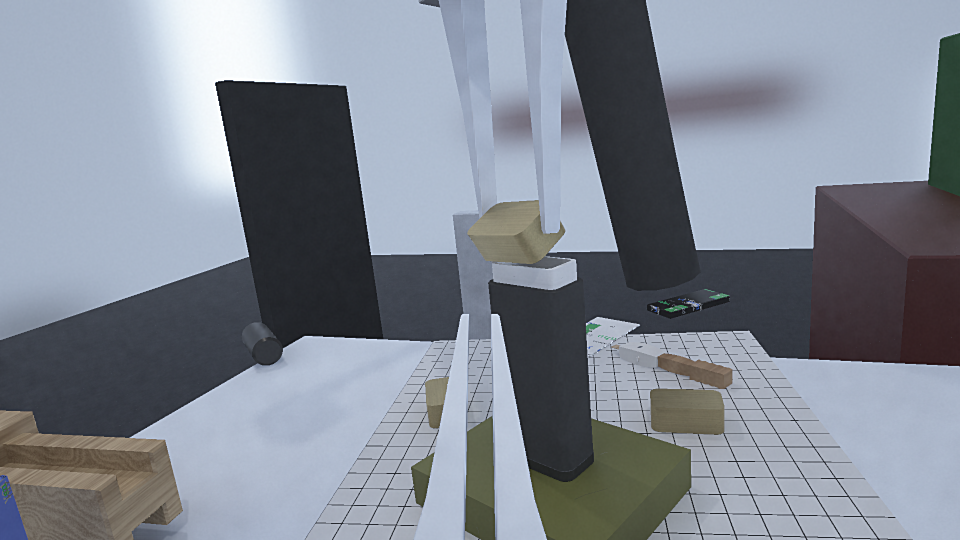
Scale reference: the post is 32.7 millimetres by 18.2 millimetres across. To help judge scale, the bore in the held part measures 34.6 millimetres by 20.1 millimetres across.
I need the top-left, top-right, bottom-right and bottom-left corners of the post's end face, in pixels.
[489, 263], [516, 253], [578, 259], [552, 270]
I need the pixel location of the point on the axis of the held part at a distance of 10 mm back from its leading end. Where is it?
[511, 226]
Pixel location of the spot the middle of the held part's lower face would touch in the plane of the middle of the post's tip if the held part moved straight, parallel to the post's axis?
[524, 260]
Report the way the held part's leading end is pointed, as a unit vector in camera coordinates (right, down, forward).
[0.51, 0.75, 0.42]
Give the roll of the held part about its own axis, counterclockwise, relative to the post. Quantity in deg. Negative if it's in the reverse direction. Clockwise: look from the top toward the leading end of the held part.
-9
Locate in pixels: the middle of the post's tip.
[532, 261]
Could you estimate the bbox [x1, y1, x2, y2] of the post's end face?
[489, 253, 578, 270]
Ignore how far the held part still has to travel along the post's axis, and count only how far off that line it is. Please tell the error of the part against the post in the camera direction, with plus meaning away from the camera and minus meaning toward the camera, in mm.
+2.8 mm
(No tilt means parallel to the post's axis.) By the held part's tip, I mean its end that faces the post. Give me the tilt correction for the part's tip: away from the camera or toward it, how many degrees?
Toward the camera, 17°
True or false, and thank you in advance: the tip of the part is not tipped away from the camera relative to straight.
False
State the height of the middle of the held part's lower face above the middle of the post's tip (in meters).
0.0065 m
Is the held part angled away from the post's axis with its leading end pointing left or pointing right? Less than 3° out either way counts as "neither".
right
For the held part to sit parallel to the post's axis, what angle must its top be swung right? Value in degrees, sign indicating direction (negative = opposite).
24
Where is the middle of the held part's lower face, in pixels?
[523, 245]
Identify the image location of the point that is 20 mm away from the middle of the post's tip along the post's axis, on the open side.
[529, 213]
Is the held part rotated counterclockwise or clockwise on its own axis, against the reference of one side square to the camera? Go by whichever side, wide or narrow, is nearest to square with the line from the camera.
counterclockwise
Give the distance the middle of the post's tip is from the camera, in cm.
24.0 cm
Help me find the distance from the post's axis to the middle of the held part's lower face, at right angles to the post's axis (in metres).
0.0043 m
